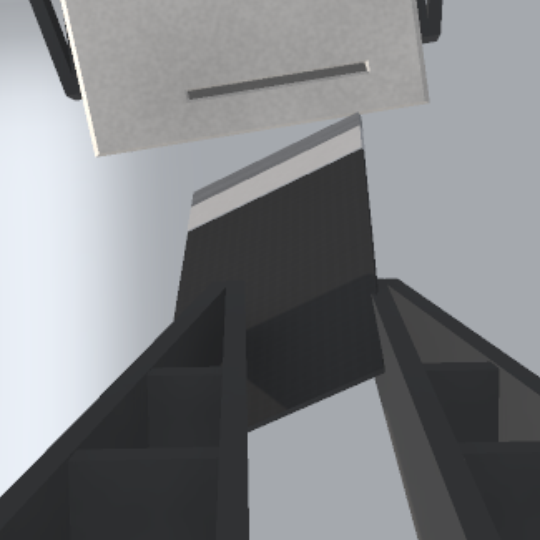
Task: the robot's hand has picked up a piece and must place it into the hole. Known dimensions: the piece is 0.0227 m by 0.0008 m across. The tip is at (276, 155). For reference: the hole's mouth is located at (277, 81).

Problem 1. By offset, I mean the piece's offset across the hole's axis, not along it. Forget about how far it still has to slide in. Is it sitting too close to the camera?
No
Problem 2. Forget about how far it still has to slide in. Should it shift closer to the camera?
Yes
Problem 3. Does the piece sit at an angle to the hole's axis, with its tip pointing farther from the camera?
no
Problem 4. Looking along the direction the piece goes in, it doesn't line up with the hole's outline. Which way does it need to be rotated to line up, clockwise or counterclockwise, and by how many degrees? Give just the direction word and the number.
clockwise 19
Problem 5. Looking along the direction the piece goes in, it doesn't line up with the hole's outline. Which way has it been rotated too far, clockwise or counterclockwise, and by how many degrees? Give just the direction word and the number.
counterclockwise 19
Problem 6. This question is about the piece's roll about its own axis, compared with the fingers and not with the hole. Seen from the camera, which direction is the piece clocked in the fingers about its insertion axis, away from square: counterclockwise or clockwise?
counterclockwise
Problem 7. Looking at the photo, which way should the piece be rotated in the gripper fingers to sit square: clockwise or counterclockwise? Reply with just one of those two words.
clockwise
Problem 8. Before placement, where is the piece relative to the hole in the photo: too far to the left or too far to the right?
It's too far to the left.
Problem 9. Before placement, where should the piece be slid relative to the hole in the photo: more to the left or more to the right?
It should be slid more to the right.
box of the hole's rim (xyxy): [187, 62, 367, 100]
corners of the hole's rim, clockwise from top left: (187, 91), (366, 62), (367, 71), (189, 100)
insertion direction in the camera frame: [-0.01, -0.34, 0.94]
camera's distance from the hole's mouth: 17.3 cm
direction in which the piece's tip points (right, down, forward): [0.03, -0.41, 0.91]
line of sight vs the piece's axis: 25°
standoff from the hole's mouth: 12 mm
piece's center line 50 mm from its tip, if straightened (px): (290, 358)
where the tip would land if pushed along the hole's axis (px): (274, 123)
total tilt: 5°
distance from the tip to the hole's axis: 6 mm
